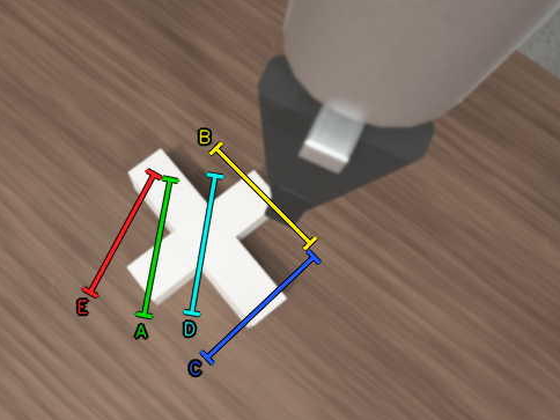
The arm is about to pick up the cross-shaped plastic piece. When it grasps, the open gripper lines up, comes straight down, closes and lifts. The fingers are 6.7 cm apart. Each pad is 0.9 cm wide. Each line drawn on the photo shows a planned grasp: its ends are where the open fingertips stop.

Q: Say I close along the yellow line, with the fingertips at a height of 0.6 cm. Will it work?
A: Yes
